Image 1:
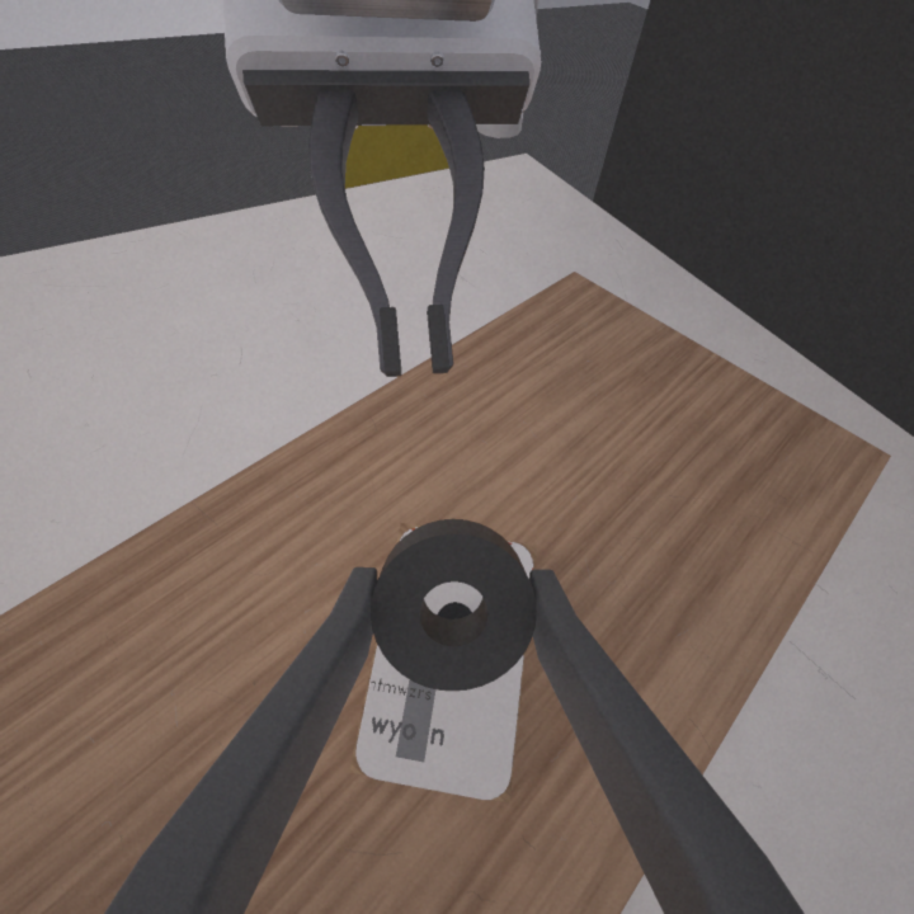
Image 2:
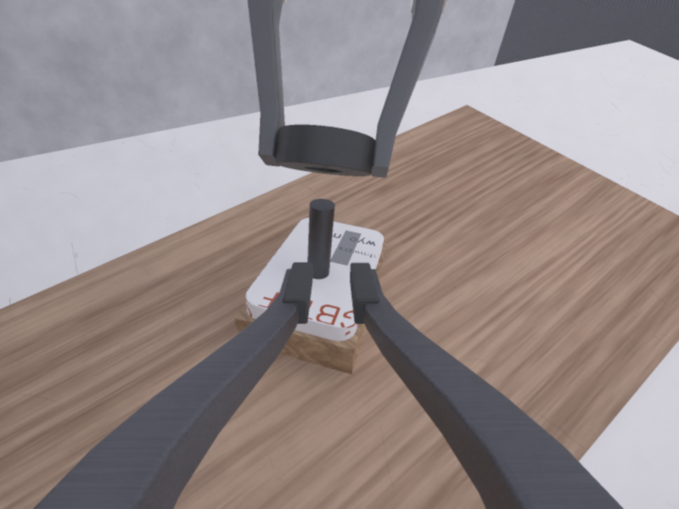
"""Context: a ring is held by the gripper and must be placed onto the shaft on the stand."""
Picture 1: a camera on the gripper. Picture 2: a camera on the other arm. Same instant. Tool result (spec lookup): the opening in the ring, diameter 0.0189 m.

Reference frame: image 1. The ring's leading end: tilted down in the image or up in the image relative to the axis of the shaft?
Up
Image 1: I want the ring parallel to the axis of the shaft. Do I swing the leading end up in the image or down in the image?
Down
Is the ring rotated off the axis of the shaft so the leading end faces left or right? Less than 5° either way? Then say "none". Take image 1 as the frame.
none
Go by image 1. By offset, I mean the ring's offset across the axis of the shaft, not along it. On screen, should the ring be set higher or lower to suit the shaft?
lower
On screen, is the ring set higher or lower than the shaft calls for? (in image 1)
higher
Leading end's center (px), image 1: (453, 590)
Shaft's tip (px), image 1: (455, 622)
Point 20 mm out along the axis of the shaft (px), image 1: (455, 622)
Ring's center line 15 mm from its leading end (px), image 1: (453, 613)
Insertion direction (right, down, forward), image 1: [-0.01, 0.34, 0.94]
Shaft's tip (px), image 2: (322, 204)
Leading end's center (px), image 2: (323, 169)
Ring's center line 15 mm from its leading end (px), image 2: (327, 138)
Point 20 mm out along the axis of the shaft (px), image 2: (324, 169)
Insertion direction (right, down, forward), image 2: [-0.08, 0.82, 0.57]
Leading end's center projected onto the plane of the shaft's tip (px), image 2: (321, 212)
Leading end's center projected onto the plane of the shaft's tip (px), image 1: (452, 594)
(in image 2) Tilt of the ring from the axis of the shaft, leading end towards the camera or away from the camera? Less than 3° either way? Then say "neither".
Towards
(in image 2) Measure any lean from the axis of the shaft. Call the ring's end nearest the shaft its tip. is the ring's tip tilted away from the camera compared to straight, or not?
no
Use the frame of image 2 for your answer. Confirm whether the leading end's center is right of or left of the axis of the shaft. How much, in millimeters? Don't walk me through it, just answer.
Left, 0.3 mm
